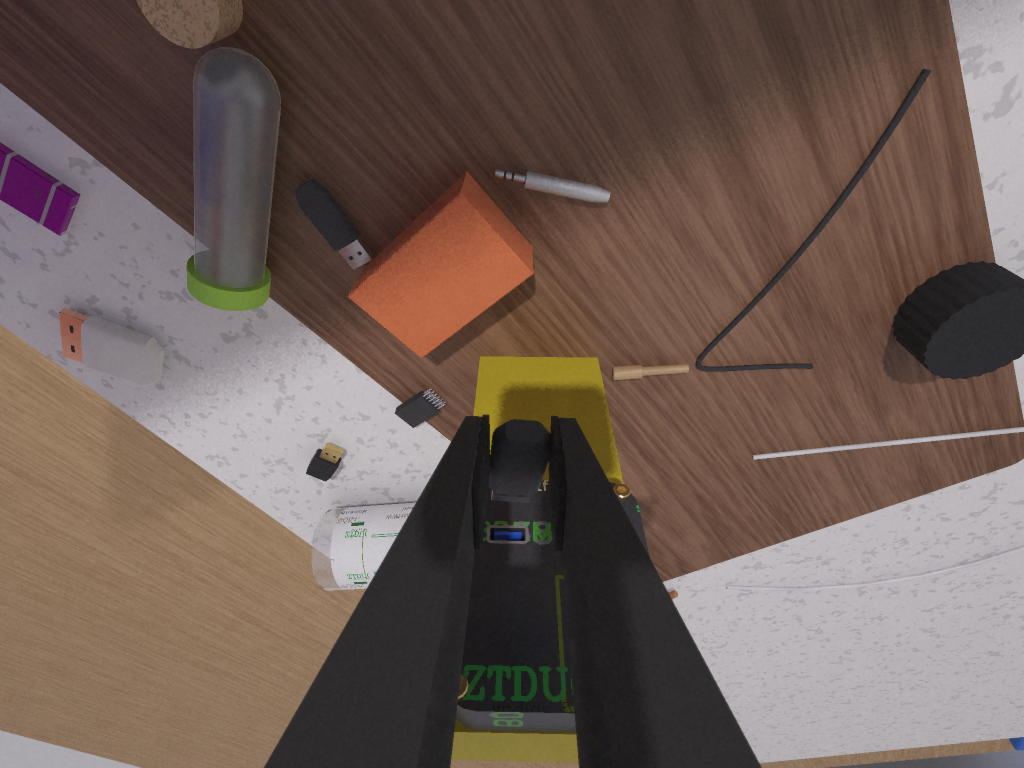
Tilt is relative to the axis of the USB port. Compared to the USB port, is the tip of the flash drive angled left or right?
Left.
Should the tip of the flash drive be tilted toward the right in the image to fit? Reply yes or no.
yes
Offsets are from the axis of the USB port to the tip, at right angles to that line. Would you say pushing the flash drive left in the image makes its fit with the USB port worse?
No
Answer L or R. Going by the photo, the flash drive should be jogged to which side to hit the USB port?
L
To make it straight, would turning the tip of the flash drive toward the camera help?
Yes
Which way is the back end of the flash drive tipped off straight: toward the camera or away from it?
The back end is tipped toward the camera.
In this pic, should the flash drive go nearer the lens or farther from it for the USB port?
Farther
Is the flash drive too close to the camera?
Yes.
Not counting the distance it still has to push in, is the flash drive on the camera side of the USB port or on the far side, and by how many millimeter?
On the camera side, 3.3 mm.
